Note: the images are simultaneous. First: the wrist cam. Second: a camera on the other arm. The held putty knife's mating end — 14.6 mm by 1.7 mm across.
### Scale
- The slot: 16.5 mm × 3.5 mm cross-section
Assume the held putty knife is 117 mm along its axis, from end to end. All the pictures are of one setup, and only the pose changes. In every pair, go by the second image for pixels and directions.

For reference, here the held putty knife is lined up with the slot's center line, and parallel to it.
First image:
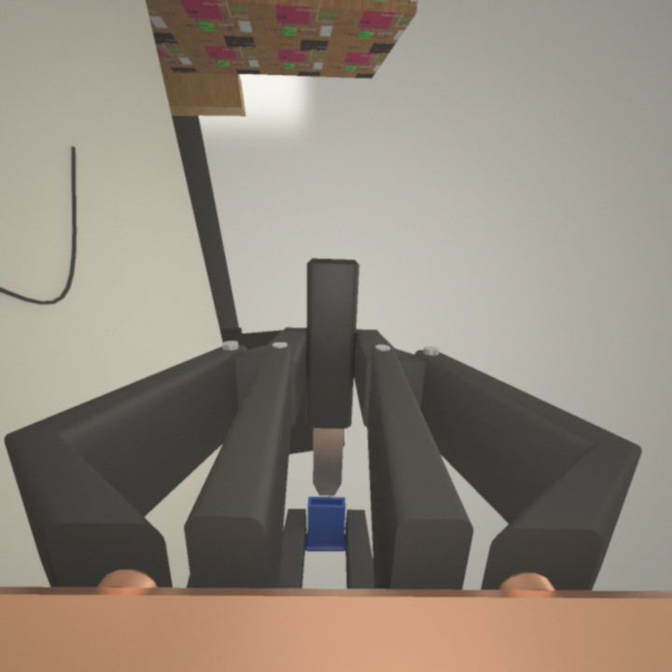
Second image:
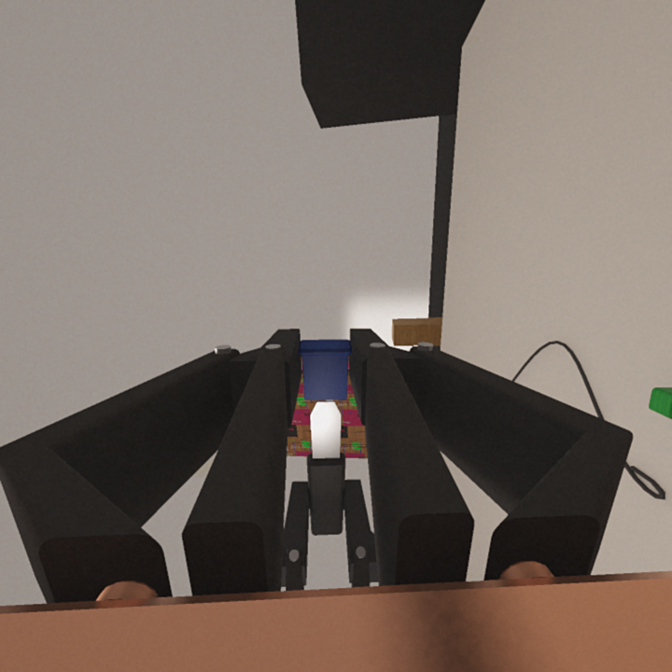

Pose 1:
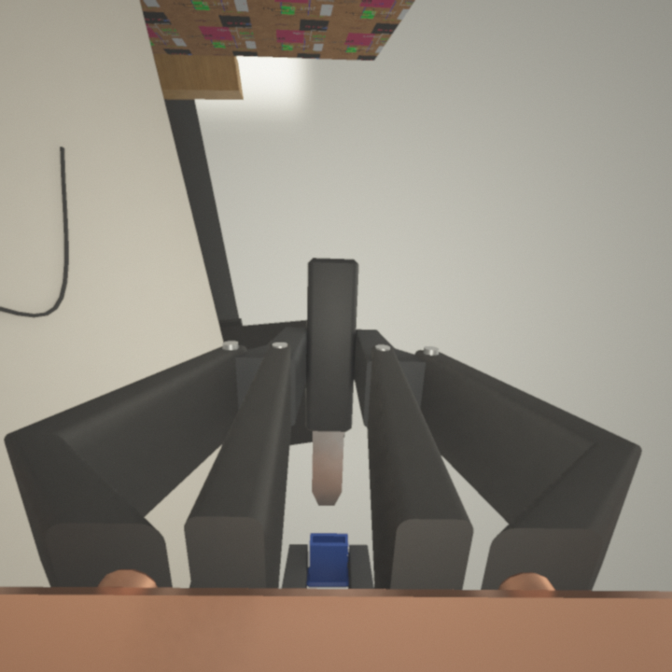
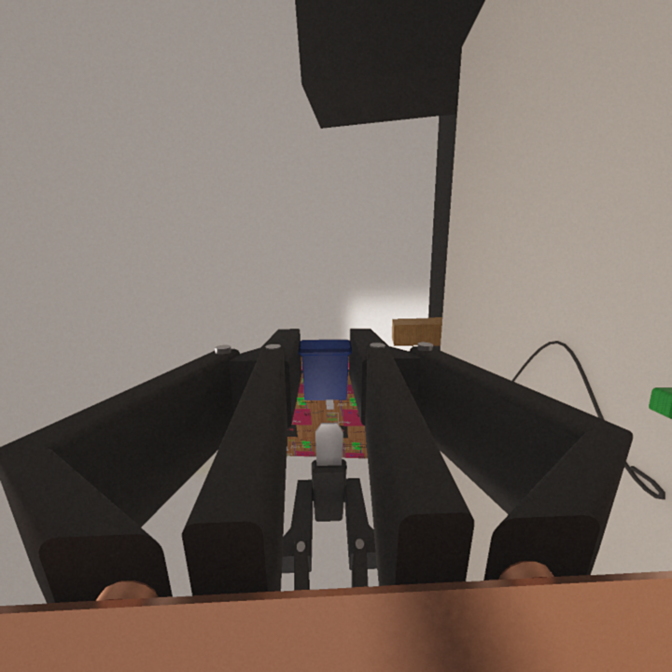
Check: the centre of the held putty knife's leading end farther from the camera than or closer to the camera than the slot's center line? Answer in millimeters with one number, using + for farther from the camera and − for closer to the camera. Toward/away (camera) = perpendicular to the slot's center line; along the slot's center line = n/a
1.6
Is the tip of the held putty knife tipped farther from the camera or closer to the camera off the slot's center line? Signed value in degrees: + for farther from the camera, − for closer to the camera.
-7
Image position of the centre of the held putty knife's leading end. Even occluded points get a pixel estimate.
x=329, y=423
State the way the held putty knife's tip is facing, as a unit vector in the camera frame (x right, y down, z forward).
[0.02, -0.80, -0.61]

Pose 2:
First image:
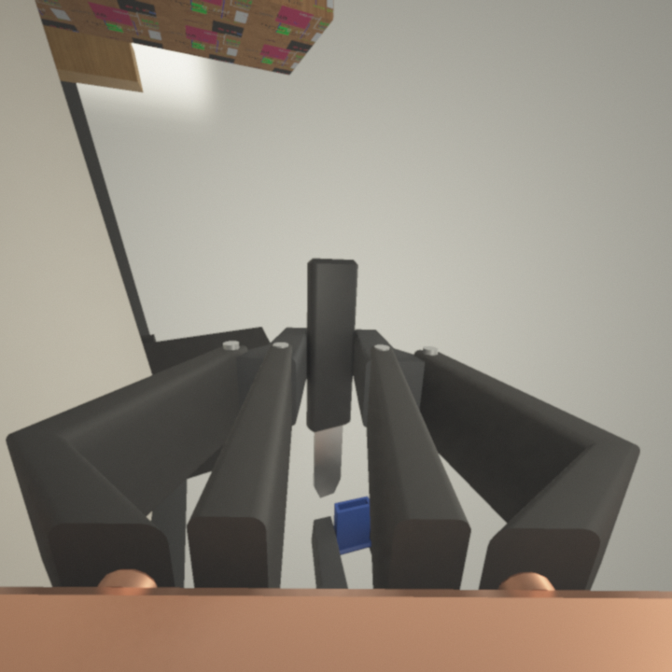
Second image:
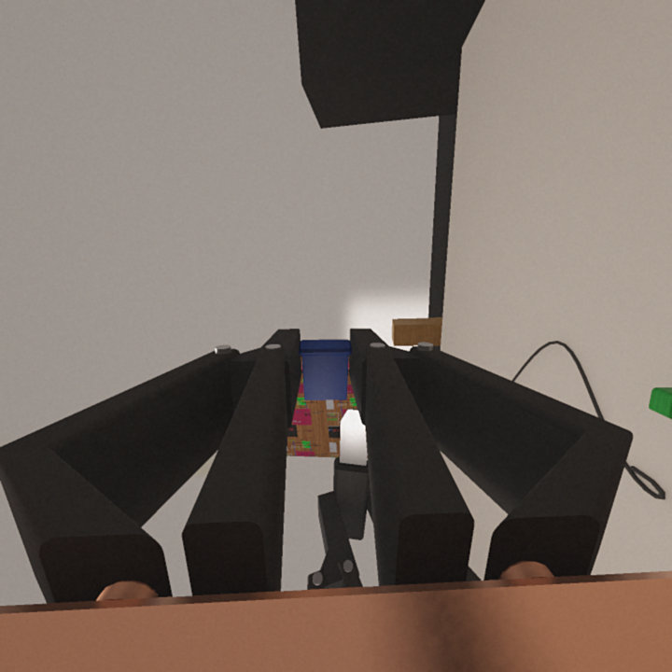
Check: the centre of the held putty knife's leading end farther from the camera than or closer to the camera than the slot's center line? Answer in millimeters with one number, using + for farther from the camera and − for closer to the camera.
1.0
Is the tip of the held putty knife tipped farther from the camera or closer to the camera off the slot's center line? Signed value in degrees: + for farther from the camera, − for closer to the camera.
0
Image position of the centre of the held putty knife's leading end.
x=356, y=410
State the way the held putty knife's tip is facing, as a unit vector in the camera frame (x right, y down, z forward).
[0.01, -0.87, -0.50]

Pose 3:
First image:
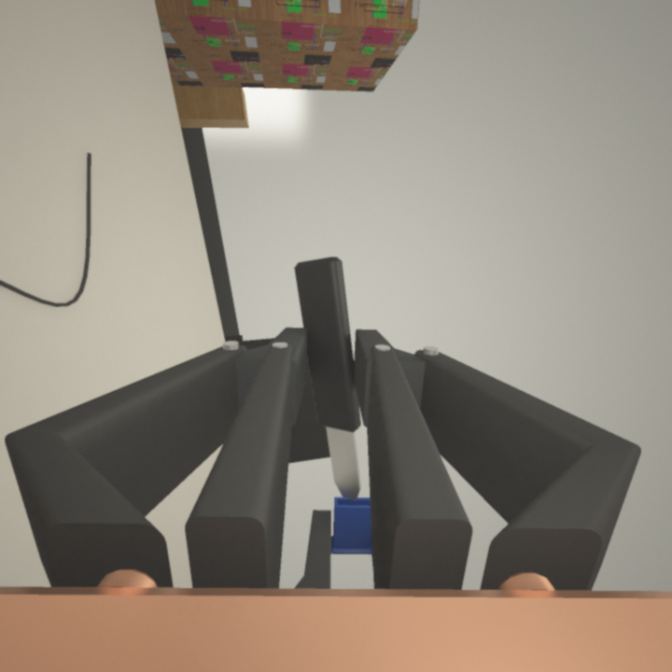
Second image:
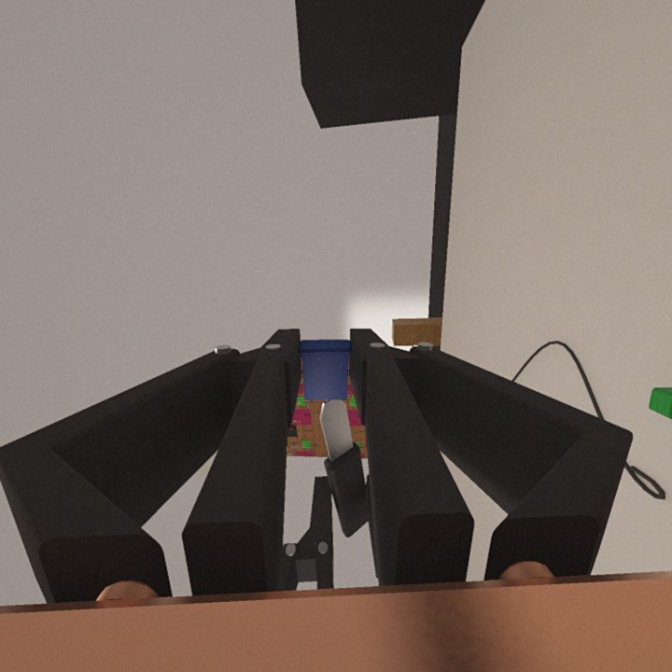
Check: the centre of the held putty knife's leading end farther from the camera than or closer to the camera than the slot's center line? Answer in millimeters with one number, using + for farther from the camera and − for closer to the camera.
-0.1
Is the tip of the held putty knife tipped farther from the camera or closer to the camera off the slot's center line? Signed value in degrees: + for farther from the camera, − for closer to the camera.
-1
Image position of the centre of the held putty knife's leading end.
x=330, y=399
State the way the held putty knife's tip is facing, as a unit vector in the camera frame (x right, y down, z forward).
[-0.14, -0.85, -0.51]

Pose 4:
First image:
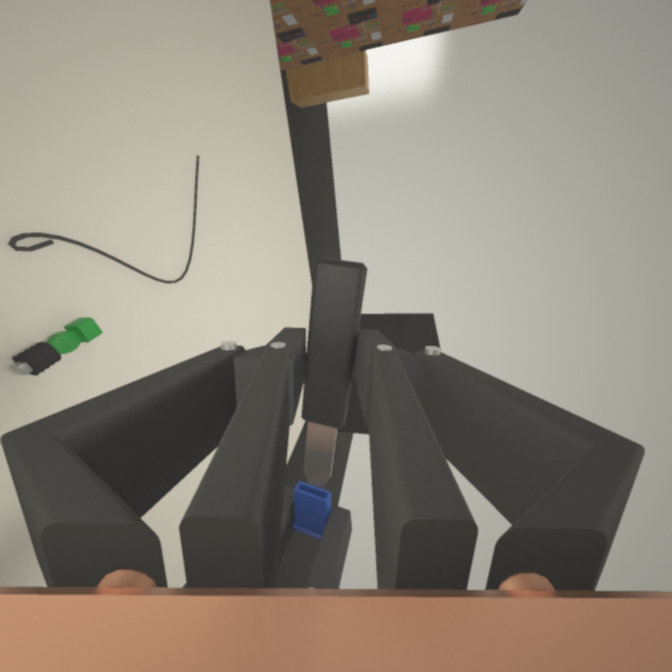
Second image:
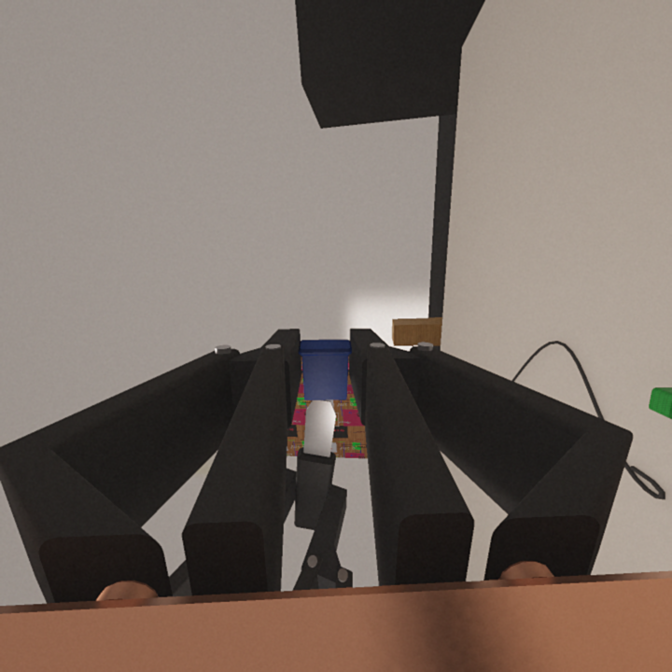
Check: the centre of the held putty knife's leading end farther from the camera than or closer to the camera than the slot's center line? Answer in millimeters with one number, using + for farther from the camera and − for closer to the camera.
0.9
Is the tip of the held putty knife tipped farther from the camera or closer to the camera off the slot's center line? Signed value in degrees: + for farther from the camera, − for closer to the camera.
-1
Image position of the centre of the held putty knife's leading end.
x=322, y=400
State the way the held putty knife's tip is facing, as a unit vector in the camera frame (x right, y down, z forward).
[0.10, -0.85, -0.51]

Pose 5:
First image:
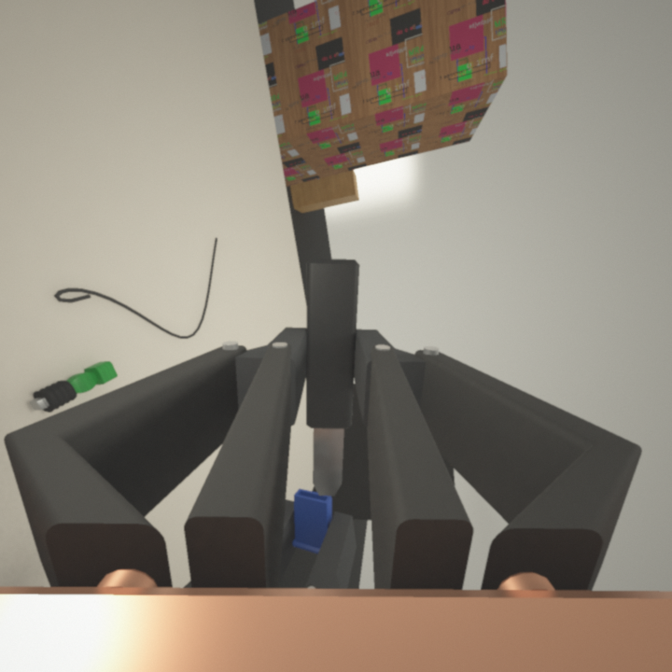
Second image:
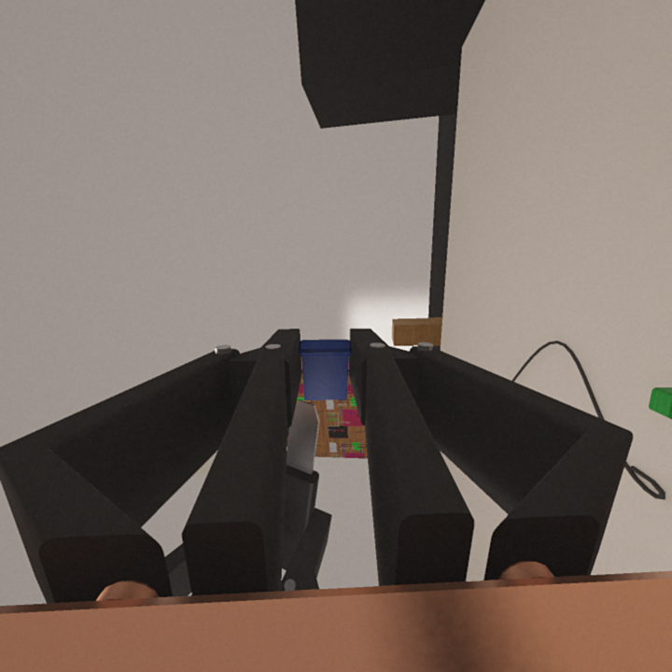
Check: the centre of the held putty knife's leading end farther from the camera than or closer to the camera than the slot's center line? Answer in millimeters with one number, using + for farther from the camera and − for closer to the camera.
-1.0
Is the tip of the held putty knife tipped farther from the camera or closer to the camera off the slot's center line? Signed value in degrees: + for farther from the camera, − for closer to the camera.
9
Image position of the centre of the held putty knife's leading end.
x=306, y=402
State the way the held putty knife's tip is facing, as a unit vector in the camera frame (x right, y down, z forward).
[0.13, -0.93, -0.34]
